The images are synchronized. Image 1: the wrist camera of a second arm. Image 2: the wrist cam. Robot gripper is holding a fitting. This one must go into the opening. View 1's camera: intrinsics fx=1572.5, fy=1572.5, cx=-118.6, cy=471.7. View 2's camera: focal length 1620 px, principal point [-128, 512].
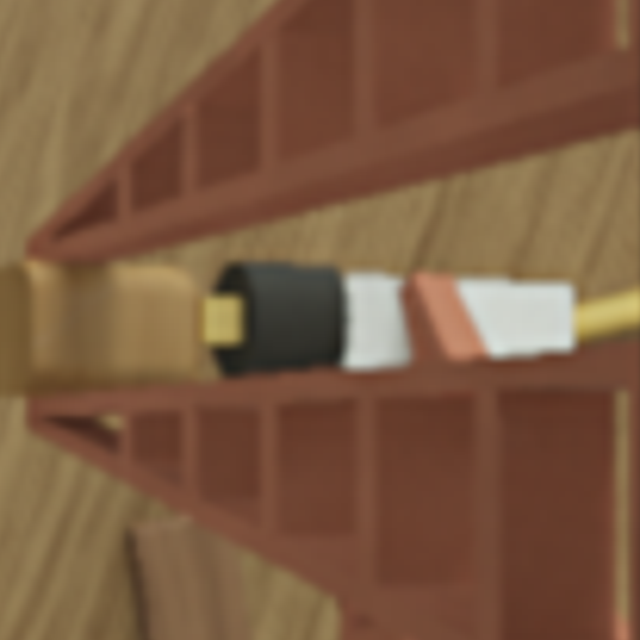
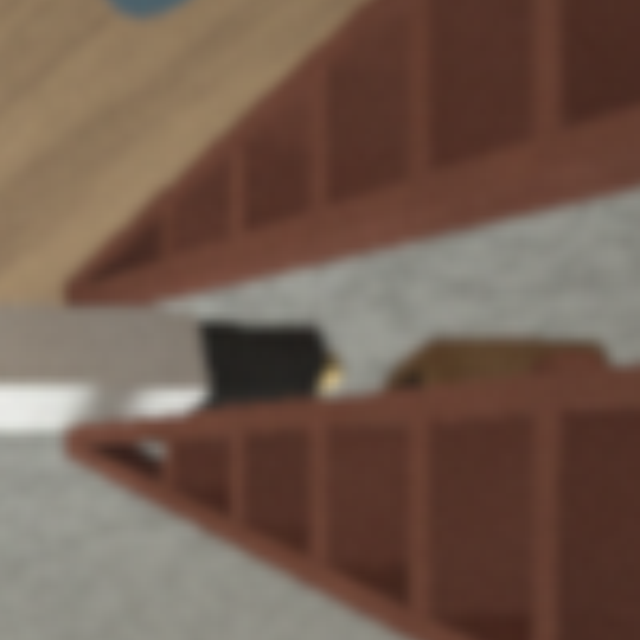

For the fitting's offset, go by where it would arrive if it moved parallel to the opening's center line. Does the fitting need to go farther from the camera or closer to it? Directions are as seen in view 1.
Closer to the camera, by 3.8 mm.
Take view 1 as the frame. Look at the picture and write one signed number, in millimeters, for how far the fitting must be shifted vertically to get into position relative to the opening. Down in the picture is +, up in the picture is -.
+2.0 mm
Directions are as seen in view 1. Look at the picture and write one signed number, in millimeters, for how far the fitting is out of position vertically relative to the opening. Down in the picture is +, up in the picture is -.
-2.0 mm
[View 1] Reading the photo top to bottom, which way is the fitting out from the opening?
Toward the top
